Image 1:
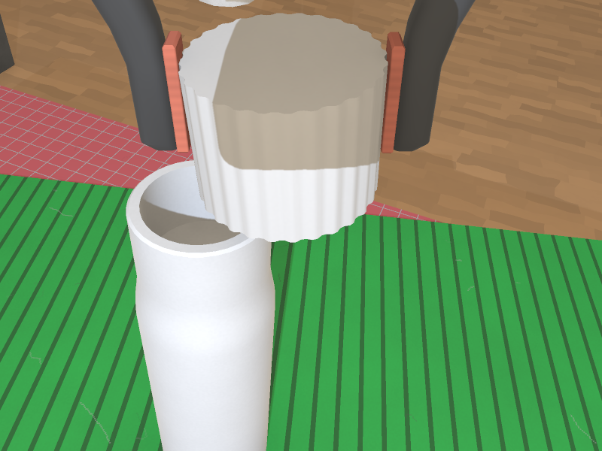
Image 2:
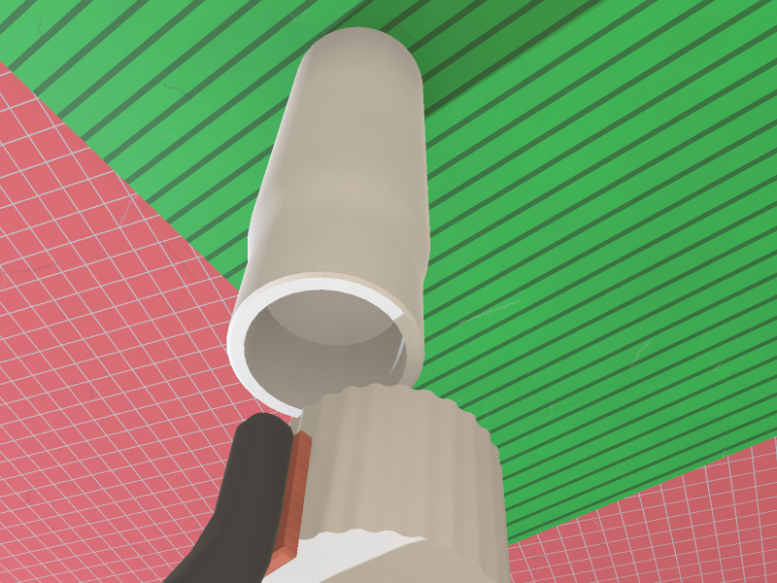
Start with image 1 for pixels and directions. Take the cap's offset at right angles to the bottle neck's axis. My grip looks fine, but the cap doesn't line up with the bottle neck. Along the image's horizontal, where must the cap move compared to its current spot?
To the left of it.
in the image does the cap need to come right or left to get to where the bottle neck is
left
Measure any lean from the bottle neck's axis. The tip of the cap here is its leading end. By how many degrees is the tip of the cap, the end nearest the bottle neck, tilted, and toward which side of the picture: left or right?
5° to the right
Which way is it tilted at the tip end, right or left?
right
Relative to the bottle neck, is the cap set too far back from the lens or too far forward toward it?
Too far forward toward the lens, 4.3 mm.
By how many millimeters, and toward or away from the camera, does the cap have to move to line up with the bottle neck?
4.3 mm away from the camera.
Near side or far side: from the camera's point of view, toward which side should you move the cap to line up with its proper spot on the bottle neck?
Far side
